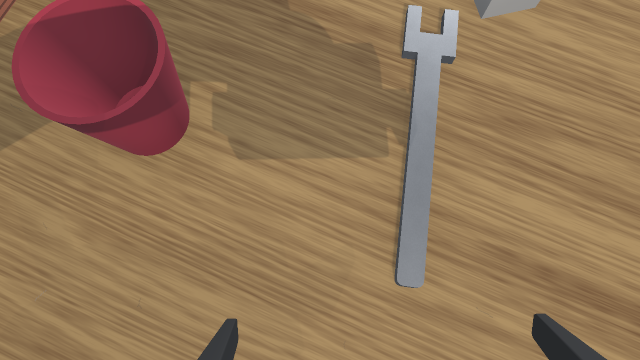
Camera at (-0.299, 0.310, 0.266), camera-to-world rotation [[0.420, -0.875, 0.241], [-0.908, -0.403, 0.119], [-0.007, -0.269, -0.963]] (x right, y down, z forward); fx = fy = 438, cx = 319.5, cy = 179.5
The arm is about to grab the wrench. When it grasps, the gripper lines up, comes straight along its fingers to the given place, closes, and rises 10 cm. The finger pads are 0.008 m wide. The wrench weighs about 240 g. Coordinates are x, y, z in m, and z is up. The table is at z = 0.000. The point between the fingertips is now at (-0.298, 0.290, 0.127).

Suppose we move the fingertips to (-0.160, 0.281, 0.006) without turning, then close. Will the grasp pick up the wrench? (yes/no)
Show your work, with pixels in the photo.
Open fingertips: (386, 118) and (525, 116)
Their height above the table: 0.006 m
Way in: clear.
The fingers overlap it by 0.006 m from their tips.
Width at the pads: 0.016 m
Once gripped, the pads press on it about 5° from head-on.
Weight: about 240 g
Center of mass: (422, 124)
The pads can hold that.
Answer: yes

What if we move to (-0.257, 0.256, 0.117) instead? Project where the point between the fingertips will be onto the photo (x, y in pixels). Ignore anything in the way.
(522, 252)

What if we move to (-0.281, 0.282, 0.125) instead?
(429, 286)

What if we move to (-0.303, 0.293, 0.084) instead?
(359, 329)

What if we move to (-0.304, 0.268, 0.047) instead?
(401, 351)

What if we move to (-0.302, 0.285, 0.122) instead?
(392, 346)

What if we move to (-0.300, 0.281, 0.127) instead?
(412, 347)
